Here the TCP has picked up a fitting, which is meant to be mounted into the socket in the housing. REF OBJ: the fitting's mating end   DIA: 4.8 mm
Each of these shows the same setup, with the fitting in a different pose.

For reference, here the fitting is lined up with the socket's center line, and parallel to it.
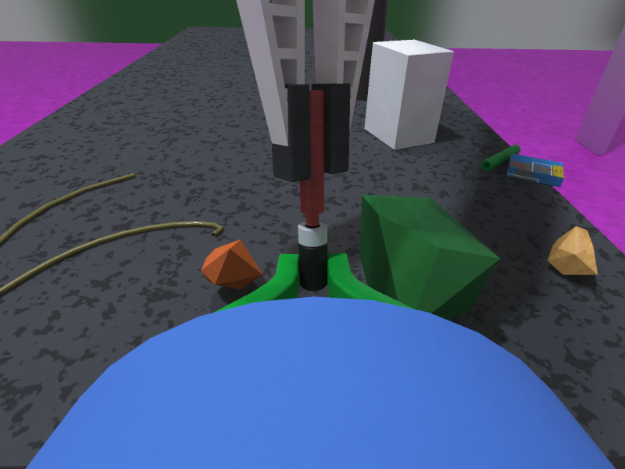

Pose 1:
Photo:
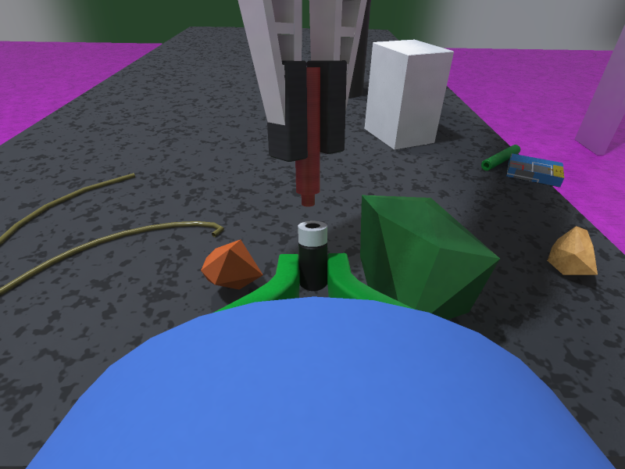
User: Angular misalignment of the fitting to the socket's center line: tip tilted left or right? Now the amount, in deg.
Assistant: 0°

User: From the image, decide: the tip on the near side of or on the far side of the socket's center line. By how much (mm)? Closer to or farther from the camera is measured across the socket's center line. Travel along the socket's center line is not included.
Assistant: 2 mm to the far side

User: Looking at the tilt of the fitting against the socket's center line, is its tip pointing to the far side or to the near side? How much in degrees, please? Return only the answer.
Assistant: 3° to the far side
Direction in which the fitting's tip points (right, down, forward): [0.01, 0.91, 0.41]

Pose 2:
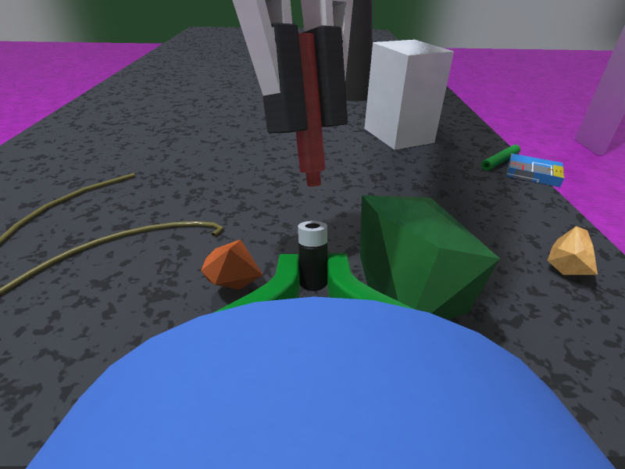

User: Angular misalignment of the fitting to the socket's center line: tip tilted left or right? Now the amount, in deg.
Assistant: 5° right

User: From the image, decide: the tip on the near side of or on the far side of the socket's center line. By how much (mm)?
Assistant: 5 mm to the near side

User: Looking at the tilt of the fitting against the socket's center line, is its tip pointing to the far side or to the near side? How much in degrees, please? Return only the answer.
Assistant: 3° to the near side
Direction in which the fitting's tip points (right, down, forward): [0.10, 0.95, 0.31]
